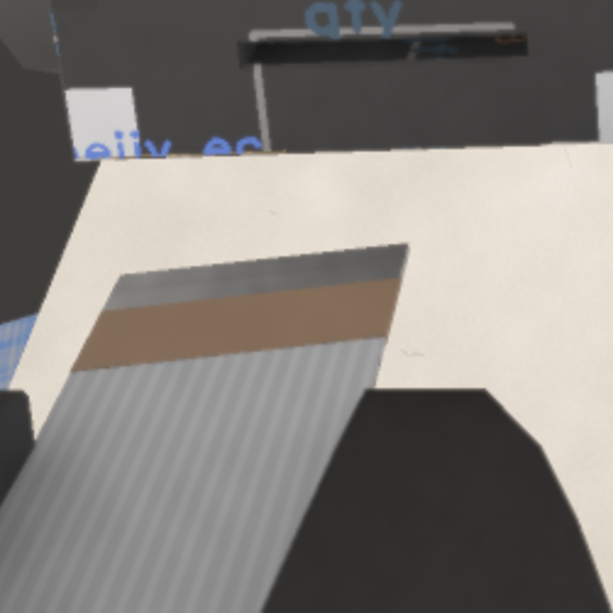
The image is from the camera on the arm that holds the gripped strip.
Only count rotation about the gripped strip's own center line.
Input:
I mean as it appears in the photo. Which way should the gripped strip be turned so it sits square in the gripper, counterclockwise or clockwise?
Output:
Clockwise
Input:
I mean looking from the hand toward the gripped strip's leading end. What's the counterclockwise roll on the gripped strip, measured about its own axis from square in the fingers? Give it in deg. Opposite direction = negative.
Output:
6
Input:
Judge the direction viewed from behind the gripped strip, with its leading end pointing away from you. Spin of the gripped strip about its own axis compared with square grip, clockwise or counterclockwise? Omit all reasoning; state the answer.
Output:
Counterclockwise
